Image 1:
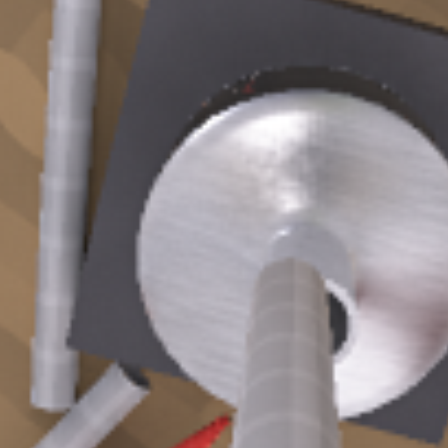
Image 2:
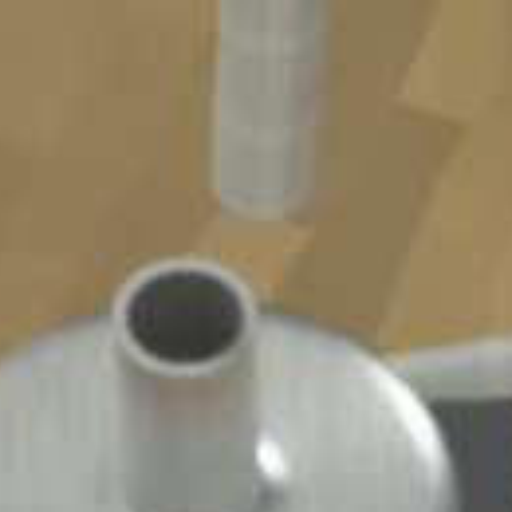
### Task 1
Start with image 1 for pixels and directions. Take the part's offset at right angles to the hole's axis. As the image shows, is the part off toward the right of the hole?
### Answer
No

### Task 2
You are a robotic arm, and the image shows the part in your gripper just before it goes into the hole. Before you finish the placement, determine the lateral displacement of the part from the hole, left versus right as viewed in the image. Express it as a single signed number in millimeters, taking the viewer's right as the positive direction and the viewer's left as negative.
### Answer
-2.7 mm

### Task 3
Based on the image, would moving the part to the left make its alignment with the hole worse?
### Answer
Yes

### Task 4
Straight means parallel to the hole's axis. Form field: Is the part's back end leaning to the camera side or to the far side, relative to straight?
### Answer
The back end leans 3.0° to the camera side.

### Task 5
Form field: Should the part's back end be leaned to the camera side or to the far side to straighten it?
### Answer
The back end should be leaned 3.0° to the far side.

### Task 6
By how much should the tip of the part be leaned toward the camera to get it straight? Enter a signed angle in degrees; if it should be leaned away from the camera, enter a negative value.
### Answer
3.0°

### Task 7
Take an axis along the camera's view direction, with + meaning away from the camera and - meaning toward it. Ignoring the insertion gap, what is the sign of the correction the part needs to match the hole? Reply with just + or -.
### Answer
+

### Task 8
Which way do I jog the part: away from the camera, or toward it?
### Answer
away

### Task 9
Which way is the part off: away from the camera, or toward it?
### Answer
toward
